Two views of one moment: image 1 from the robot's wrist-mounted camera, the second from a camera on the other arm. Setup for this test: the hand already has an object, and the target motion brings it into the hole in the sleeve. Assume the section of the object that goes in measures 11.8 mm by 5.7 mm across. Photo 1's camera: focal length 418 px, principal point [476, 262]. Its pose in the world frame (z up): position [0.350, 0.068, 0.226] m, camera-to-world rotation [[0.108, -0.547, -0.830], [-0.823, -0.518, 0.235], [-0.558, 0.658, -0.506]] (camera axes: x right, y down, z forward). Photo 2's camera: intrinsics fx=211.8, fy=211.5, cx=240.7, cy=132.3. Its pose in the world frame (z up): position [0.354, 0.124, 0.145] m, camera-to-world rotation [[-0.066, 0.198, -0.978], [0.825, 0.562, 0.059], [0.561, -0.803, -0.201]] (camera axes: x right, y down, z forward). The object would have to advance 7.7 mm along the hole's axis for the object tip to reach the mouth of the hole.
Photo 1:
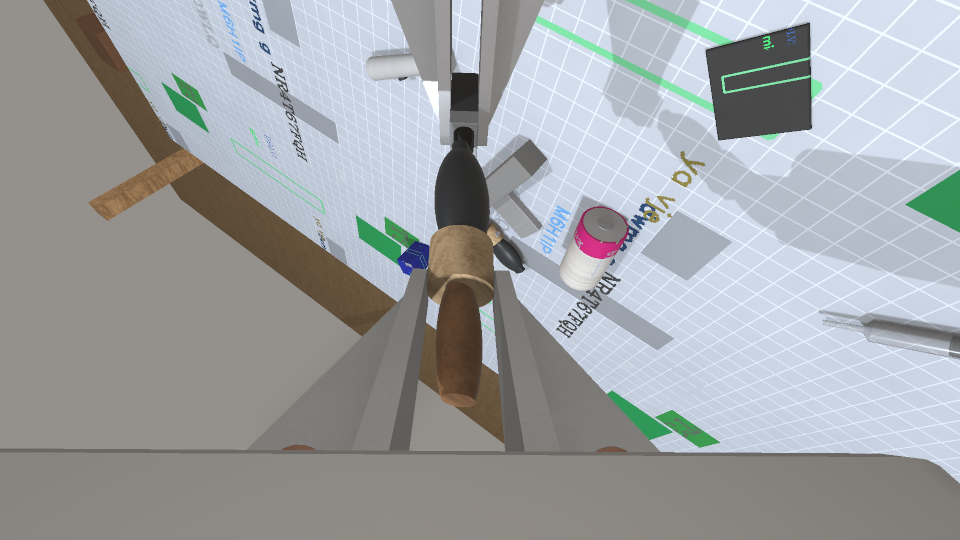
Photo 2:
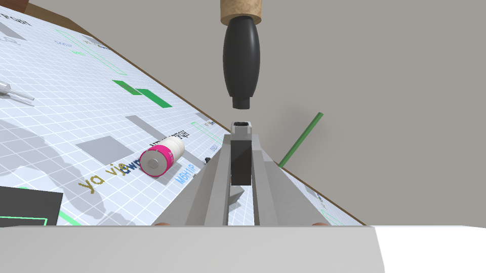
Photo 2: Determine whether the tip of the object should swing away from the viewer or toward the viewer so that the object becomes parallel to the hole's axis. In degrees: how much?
0°
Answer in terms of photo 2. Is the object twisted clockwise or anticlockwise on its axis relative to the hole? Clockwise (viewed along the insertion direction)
Anticlockwise
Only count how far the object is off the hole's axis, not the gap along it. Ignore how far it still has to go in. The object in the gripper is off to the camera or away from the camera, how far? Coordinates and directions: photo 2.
To the camera, 2.1 mm.
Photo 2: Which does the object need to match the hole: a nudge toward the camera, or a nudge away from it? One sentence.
It needs a nudge away from the camera.
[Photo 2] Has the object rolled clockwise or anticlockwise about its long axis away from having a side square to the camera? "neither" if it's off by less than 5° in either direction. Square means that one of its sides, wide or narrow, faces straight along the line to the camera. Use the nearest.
Anticlockwise
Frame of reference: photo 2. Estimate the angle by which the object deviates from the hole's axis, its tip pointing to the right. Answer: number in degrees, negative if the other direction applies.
0
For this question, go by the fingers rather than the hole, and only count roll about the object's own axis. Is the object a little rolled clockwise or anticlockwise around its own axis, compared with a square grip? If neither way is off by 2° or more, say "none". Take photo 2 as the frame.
Anticlockwise
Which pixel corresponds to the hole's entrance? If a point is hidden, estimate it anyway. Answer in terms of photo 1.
[463, 142]
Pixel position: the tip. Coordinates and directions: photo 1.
[463, 153]
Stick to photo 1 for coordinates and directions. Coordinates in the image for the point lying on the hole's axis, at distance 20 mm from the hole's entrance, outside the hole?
[462, 184]
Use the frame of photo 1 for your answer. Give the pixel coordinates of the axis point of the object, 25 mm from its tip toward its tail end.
[462, 210]
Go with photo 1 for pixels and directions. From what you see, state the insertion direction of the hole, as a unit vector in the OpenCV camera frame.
[0.00, -0.83, 0.55]
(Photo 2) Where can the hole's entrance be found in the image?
[241, 123]
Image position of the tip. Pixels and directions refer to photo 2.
[240, 108]
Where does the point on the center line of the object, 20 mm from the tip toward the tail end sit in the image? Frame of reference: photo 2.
[240, 64]
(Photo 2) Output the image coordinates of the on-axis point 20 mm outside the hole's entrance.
[241, 81]
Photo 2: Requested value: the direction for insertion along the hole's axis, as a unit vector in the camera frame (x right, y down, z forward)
[0.00, 0.98, 0.20]
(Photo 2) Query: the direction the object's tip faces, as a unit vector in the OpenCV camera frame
[0.00, 0.98, 0.20]
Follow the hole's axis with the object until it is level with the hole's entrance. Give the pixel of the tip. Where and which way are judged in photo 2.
[240, 124]
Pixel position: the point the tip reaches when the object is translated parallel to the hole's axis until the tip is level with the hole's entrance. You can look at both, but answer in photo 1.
[464, 137]
